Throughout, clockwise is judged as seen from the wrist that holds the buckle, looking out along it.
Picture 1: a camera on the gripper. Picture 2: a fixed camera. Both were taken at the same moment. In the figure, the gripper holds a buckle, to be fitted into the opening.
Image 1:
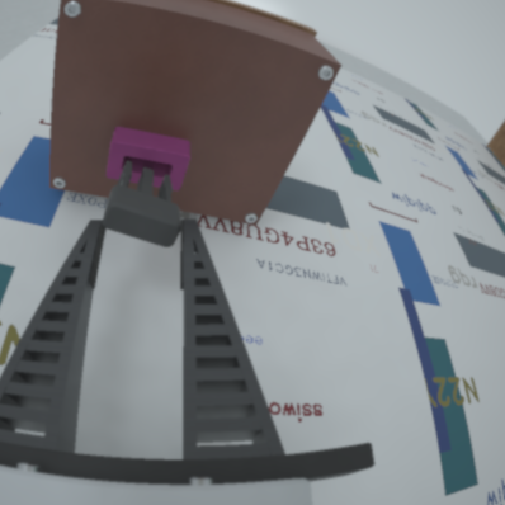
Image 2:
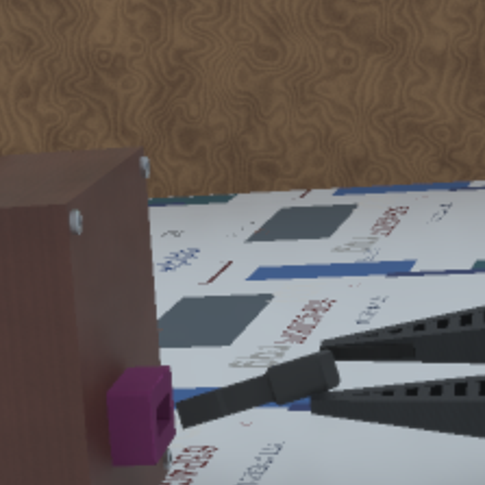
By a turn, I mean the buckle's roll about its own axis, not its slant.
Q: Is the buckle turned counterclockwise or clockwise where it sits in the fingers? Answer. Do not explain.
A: Clockwise
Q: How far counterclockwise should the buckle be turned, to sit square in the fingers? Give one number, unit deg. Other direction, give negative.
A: 23.4
